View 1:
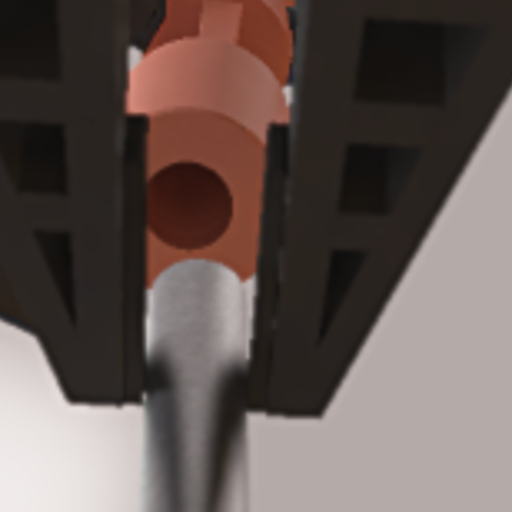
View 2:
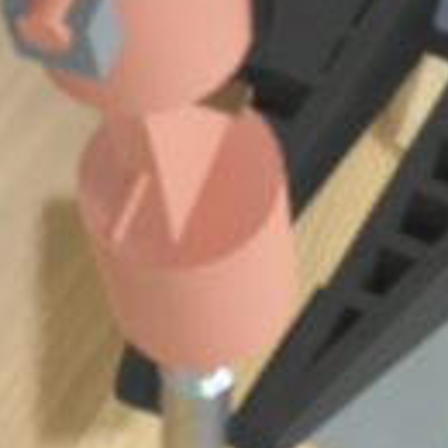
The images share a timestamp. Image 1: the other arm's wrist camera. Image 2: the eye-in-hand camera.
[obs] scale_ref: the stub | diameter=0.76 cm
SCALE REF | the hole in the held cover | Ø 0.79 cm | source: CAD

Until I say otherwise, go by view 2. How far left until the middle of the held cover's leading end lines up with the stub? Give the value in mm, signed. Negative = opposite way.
0.5
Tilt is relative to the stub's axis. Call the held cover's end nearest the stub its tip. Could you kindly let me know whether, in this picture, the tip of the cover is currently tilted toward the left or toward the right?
The tip is tilted toward the right.
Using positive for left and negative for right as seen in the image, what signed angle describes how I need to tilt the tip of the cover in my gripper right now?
6°
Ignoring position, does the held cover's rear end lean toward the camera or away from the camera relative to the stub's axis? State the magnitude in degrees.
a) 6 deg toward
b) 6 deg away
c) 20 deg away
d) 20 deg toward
a
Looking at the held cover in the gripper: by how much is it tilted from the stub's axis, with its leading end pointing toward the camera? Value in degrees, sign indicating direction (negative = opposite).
-6
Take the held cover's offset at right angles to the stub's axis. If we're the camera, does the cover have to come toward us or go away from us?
away from us
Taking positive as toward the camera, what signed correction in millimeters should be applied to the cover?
-1.7 mm
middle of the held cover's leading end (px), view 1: (187, 206)
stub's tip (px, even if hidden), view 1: (198, 294)
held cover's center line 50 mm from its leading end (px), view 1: (218, 43)
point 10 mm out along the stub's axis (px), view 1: (200, 230)
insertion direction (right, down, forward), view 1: [0.02, 0.68, -0.73]
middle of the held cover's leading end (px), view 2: (204, 286)
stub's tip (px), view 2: (197, 358)
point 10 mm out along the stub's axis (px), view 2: (198, 306)
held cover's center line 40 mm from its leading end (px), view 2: (149, 50)
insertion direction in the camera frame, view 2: [-0.01, 0.51, 0.86]
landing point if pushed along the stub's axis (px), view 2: (201, 373)
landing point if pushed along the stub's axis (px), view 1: (183, 308)
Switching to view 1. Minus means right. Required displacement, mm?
-1.1 mm
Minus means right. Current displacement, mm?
1.1 mm
